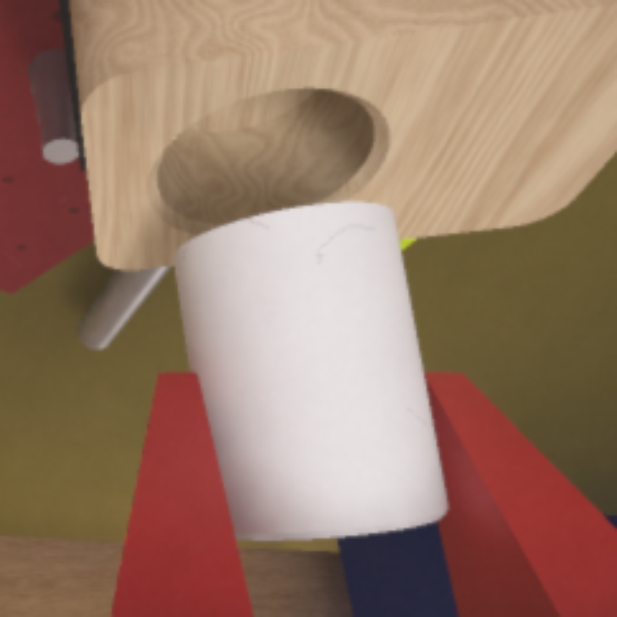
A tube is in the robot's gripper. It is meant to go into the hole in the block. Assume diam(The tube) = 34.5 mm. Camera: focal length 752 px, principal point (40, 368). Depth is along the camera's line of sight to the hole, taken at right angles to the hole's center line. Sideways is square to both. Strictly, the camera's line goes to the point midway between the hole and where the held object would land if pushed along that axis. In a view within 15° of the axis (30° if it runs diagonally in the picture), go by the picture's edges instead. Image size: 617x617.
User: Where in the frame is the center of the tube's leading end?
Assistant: (279, 240)
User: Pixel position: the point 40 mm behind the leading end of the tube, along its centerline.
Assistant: (319, 486)
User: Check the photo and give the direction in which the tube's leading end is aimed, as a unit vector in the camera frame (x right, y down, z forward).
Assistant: [-0.12, -0.98, 0.12]
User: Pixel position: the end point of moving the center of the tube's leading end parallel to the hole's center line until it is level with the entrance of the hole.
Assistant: (264, 170)
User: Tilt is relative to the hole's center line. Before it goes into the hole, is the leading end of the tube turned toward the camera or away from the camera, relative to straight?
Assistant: toward
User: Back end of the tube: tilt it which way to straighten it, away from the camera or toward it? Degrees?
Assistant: Toward the camera, 16°
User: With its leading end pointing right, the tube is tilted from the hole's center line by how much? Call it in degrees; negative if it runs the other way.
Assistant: 2
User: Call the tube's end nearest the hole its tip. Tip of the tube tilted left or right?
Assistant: Right
